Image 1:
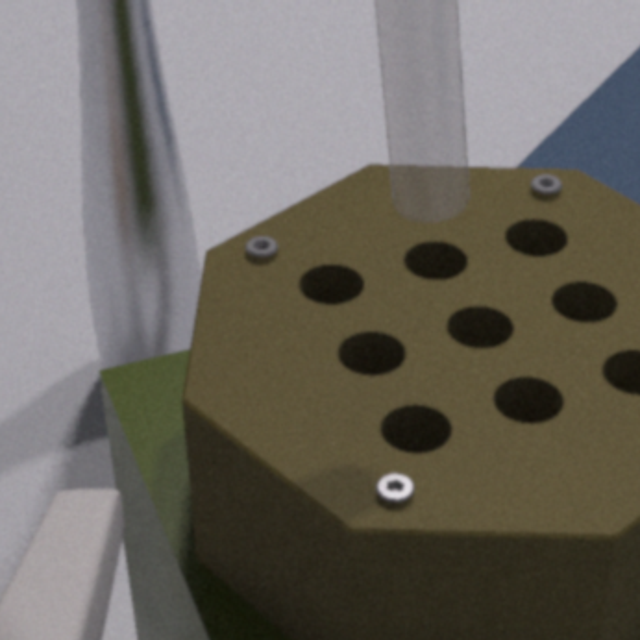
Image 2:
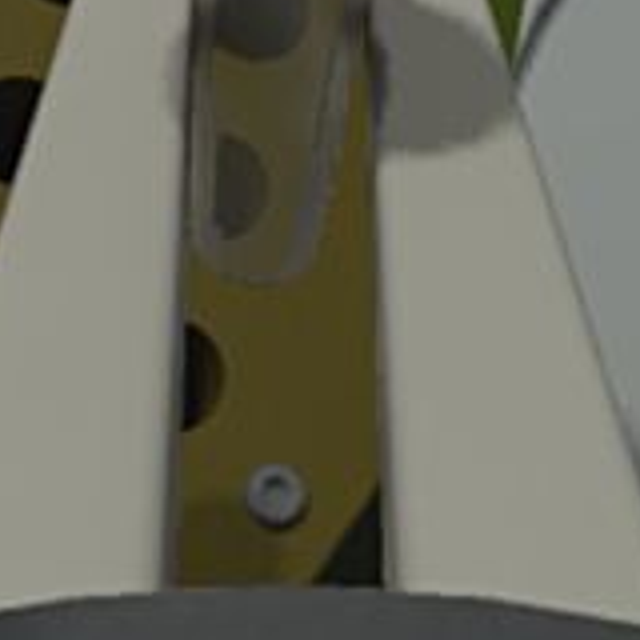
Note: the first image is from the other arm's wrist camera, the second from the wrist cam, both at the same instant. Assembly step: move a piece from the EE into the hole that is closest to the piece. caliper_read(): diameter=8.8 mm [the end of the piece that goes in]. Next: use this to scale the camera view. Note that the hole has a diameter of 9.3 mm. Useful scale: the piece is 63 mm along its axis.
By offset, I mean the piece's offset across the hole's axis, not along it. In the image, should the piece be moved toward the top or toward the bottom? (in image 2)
Bottom
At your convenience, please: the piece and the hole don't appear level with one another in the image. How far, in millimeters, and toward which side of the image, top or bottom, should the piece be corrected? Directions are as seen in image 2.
Toward the bottom, 1.0 mm
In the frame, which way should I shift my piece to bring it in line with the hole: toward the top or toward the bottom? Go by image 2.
bottom
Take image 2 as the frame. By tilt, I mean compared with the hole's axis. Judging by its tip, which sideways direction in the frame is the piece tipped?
Right
